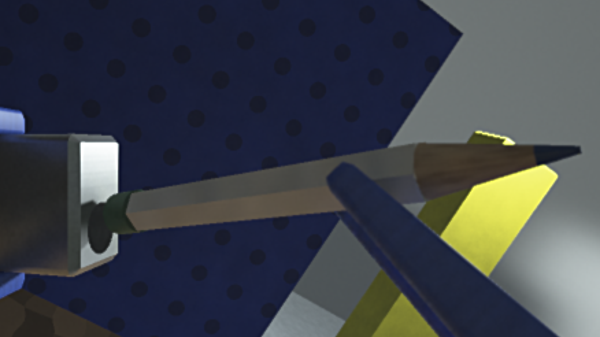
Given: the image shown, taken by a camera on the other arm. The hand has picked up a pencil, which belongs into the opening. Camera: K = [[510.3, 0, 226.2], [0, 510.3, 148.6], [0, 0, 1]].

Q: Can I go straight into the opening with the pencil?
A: Not yet. Swing the pencil's tail end 6° toward the bottom of the picture and 26° to the far side, pivoting on its leading end. Move the pencil 4 mm toward the bottom of the picture and 2 mm to the near side. Then guide it straight in.

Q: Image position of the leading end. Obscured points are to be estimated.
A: (117, 213)

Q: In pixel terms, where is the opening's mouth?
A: (101, 227)

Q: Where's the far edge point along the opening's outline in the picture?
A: (113, 228)

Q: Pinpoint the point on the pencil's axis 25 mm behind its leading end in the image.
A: (182, 204)

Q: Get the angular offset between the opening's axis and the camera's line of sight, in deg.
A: 61

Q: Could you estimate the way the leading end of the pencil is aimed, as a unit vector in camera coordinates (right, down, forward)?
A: [-0.74, 0.17, 0.65]

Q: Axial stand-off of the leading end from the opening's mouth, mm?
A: 3 mm

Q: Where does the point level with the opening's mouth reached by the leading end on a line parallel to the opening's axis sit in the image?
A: (107, 213)

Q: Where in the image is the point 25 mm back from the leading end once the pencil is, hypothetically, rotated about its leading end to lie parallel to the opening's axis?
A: (207, 217)
